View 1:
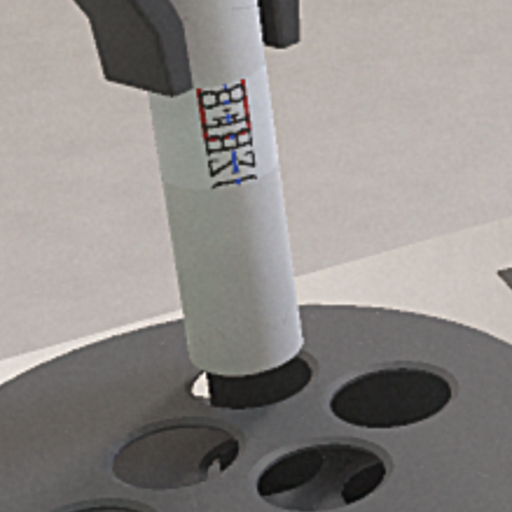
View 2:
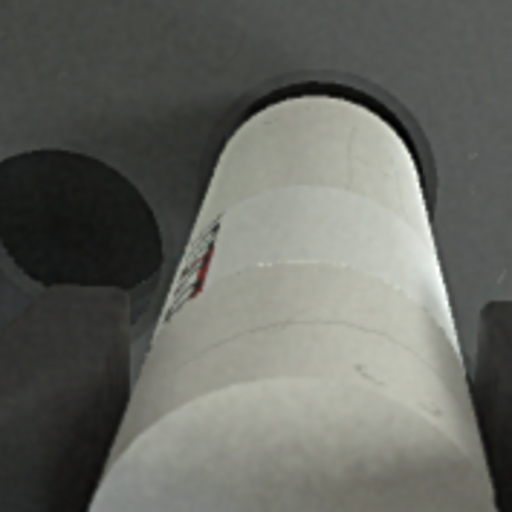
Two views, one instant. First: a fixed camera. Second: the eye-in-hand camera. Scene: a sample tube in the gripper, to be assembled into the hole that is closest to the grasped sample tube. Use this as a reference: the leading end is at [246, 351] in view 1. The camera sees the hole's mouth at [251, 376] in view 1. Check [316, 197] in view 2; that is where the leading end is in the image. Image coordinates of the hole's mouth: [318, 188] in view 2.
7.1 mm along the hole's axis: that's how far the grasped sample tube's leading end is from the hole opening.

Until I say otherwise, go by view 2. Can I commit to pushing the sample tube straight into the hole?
Yes. It's lined up and straight, so guide it straight in.
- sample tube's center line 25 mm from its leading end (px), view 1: [233, 262]
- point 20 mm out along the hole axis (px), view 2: [316, 225]
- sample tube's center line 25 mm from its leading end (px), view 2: [313, 248]
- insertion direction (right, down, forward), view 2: [-0.06, -0.27, 0.96]
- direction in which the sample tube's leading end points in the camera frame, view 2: [-0.06, -0.27, 0.96]
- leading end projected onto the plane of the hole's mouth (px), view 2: [316, 185]
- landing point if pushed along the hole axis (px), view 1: [250, 375]
